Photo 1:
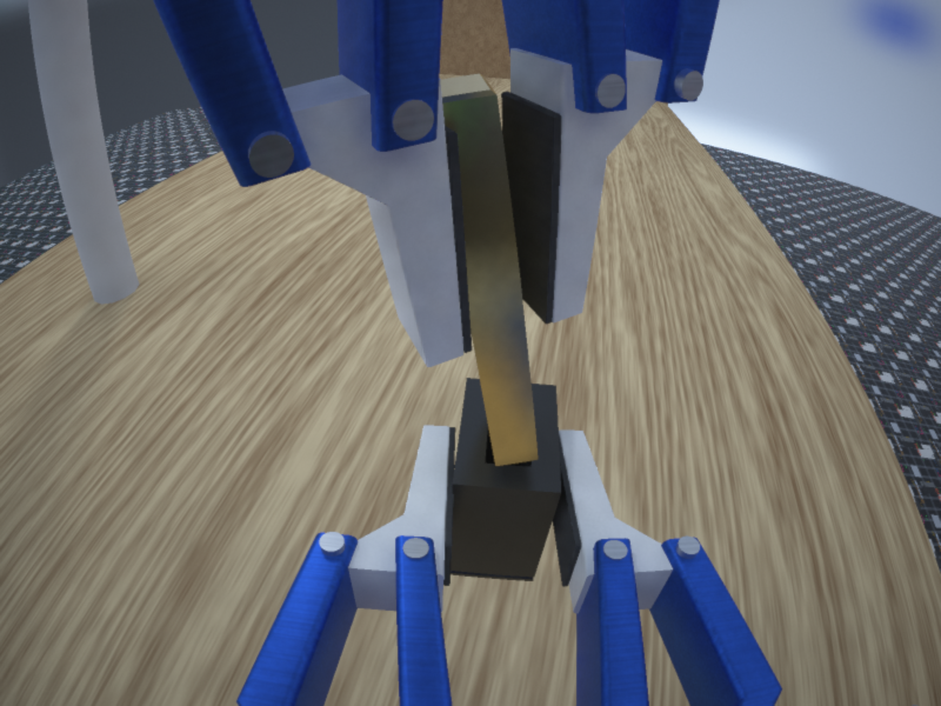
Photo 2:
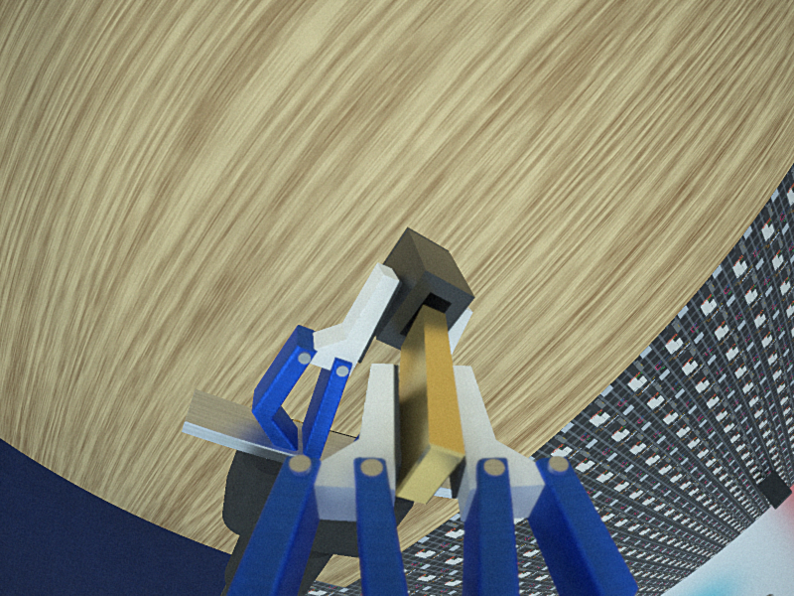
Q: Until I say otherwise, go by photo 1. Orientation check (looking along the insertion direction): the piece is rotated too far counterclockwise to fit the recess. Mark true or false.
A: True
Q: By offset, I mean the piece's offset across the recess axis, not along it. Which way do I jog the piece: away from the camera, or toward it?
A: away
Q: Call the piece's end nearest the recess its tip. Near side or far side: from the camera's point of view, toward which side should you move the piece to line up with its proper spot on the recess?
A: Far side
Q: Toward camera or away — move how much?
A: 3 mm away from the camera.
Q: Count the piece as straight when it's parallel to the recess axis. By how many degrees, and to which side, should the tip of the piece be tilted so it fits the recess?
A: 10.9° to the left
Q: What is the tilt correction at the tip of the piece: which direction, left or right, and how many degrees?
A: Left, 10.9°
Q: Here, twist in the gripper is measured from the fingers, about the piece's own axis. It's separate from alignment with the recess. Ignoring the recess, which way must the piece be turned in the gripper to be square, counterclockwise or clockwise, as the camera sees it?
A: It must be turned counterclockwise in the gripper.
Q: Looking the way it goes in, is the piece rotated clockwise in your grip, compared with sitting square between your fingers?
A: Yes
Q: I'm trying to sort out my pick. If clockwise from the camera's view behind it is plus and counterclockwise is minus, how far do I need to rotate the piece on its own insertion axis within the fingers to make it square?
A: -21.1°
